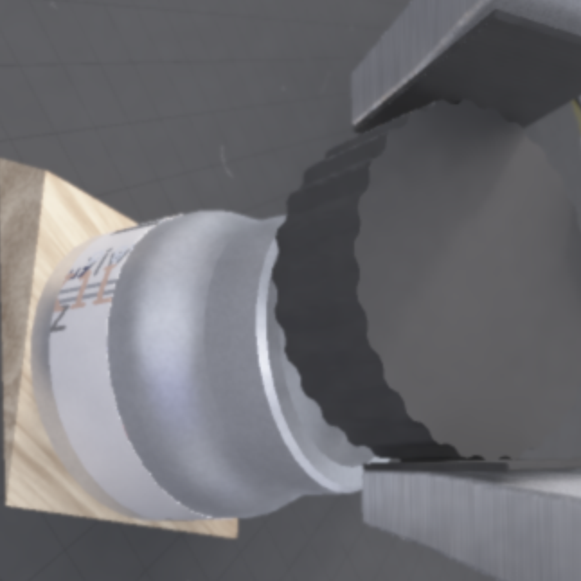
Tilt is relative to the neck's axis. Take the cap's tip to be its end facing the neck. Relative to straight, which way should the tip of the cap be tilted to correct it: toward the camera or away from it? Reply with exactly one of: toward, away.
toward
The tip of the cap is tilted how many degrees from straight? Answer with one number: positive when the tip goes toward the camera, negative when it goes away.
-21°
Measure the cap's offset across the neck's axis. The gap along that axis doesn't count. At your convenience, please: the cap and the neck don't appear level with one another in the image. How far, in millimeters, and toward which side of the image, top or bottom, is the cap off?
Toward the top, 6.1 mm
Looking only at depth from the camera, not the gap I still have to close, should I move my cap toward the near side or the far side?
Toward the near side.
